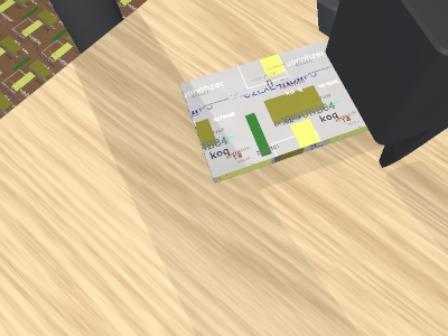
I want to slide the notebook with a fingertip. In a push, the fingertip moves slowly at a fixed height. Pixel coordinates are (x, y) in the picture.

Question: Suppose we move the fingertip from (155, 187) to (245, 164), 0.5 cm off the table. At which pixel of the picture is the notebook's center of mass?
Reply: (276, 105)

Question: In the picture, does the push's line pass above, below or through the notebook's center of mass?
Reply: Below it

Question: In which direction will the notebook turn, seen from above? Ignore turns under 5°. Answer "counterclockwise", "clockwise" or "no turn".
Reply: counterclockwise
